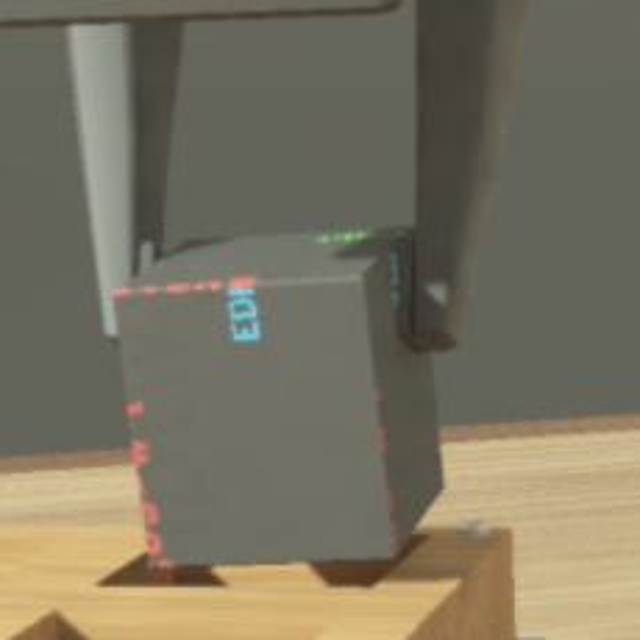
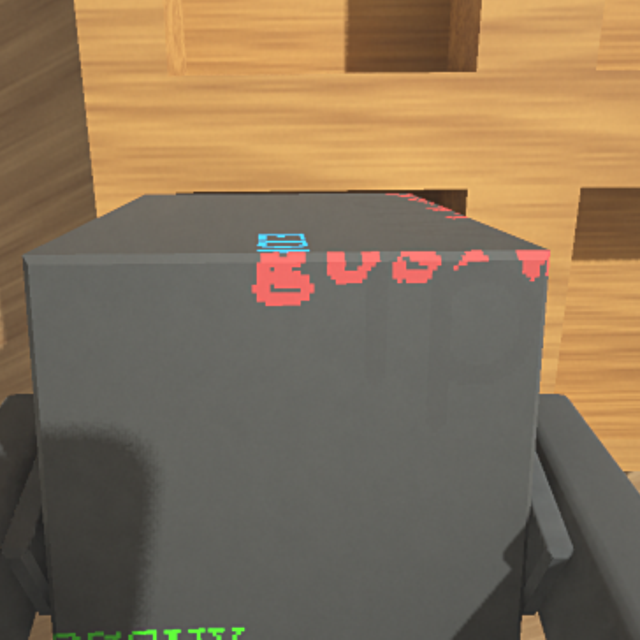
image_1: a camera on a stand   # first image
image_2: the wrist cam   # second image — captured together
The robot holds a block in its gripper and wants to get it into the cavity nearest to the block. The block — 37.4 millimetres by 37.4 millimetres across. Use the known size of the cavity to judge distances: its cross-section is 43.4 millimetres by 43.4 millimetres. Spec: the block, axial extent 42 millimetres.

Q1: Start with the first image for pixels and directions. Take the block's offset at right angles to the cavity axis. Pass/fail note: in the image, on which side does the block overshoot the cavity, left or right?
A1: Right

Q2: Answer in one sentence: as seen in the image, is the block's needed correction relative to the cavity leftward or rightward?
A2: Its needed correction is leftward.

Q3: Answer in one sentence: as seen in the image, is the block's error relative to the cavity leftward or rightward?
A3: Its error is rightward.

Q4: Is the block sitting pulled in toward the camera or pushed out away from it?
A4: Pulled in toward the camera, 5 mm.

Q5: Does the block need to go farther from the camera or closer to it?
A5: Farther from the camera, by 5 mm.

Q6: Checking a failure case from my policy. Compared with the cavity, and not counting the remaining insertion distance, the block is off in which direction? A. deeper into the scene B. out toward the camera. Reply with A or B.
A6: B

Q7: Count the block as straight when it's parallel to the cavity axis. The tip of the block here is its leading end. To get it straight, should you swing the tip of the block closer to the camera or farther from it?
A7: closer

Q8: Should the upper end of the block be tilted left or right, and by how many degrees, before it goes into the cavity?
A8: Right, 4 degrees

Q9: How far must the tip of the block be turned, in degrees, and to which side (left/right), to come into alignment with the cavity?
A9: 4 degrees, left

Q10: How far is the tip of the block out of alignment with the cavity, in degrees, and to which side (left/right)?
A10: 4 degrees, right
